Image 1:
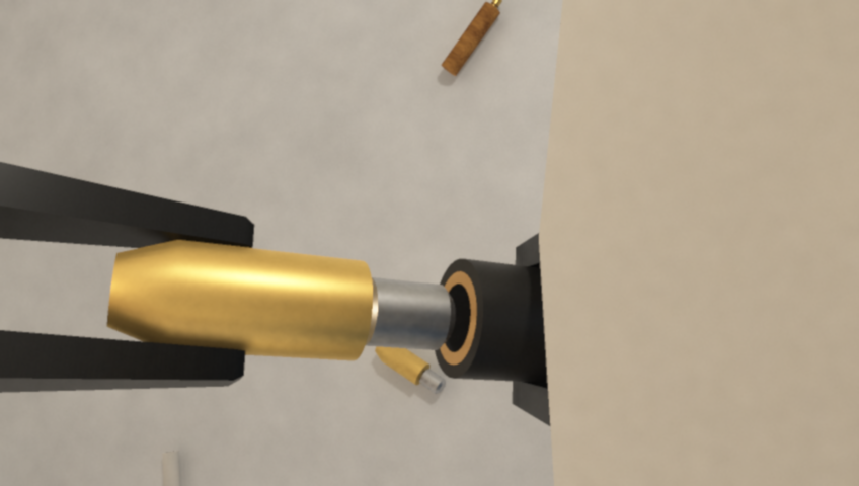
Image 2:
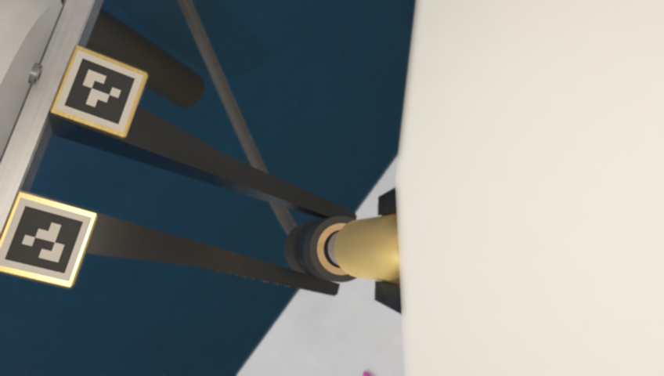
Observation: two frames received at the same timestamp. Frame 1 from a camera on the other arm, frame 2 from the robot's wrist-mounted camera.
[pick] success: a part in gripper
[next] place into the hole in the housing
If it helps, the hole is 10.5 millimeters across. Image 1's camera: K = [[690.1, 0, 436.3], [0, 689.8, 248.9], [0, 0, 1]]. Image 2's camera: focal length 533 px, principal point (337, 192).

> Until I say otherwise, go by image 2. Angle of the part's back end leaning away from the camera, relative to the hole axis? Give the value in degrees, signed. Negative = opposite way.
0
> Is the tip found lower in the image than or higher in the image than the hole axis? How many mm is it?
Higher, 0.2 mm
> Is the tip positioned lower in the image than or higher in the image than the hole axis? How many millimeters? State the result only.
Higher, 0.2 mm
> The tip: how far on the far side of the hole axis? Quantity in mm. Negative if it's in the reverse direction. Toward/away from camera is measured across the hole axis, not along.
0.0
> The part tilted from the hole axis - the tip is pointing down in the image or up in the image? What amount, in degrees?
0 degrees
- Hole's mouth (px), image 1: (455, 317)
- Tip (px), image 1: (445, 317)
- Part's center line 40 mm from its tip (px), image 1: (163, 294)
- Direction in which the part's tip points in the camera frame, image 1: [0.92, 0.11, 0.38]
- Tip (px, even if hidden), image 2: (343, 248)
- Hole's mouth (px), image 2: (341, 248)
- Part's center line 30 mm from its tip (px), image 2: (386, 248)
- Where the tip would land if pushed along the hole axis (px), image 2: (341, 248)
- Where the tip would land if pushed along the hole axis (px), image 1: (455, 318)
